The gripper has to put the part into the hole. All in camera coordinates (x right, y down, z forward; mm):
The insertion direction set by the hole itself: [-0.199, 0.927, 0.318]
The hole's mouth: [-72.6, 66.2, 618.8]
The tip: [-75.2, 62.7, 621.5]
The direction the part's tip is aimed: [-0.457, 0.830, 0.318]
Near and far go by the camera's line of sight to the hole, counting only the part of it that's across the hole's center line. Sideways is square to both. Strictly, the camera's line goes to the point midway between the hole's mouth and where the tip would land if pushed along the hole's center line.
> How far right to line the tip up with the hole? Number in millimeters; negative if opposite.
3
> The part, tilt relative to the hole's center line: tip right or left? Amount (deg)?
left, 16 deg
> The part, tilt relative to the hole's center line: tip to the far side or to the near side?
far side
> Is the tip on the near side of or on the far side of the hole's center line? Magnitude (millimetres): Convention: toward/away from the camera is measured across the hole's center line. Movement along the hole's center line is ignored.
far side, 4 mm
